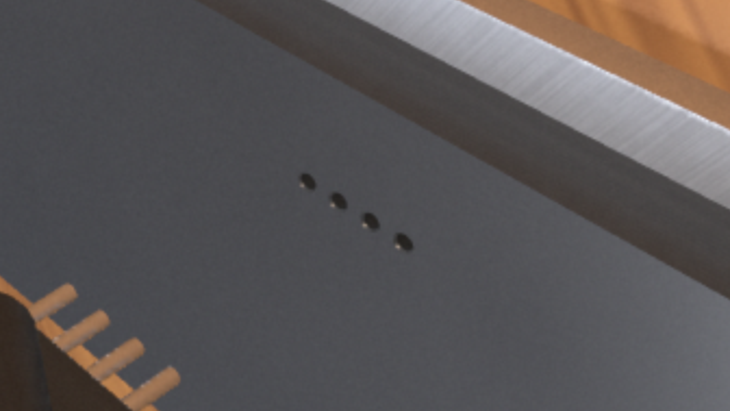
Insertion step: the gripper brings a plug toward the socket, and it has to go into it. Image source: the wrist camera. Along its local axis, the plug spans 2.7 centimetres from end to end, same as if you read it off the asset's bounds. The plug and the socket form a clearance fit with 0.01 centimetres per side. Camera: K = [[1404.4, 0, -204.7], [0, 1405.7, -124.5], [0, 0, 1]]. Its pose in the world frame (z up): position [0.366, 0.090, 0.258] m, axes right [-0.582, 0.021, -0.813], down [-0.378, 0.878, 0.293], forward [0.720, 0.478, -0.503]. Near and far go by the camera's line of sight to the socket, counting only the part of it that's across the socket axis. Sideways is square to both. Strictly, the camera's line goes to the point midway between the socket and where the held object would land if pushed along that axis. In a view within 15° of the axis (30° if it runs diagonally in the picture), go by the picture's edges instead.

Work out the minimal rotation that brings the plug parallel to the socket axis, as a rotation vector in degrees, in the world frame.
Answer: [0, 0, 0]
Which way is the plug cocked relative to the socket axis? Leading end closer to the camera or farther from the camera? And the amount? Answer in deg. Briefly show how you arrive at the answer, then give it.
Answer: Leading end at [120, 332]
10 mm back along its center line: [24, 395]
If it were straight, that would be at [24, 394]
The difference has a component of 0.4 px farther from the camera
At about 6.7 px/mm, that's 0.4 / 6.7 = 0.1 mm
Its rear end leans asin(0.1 / 10) = 1° that way, so its leading end points closer to the camera
So: Closer, 1 degree
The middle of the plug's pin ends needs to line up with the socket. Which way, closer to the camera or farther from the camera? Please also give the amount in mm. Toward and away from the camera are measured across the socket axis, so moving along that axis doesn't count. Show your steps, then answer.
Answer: Leading end at [120, 332], socket at [353, 211]
Gap along the axis ≈ 36.7 mm
Pushed straight in, it lands at [404, 145]
Its miss has a component of 80.9 px closer to the camera
Scale that way ≈ 7.78 px/mm
Offset = 80.9 / 7.78 = 10.4 mm
So: Farther, 10.4 mm
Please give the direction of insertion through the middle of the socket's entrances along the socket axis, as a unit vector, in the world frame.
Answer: [0.00, 0.00, -1.00]
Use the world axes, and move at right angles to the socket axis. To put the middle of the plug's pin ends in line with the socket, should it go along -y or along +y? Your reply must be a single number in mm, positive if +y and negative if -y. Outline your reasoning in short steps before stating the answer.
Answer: Move down in the image ≈ 2.3 mm, along [-0.86, 0.51, 0.00]
Move farther from the camera ≈ 10.4 mm, along [0.51, 0.86, 0.00]
y: 2.3 × 0.51 + 10.4 × 0.86 = 10.1 mm
So: 10.1
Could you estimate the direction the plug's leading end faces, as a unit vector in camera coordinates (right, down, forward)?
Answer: [0.81, -0.30, 0.50]
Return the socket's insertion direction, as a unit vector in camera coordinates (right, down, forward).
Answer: [0.81, -0.29, 0.50]
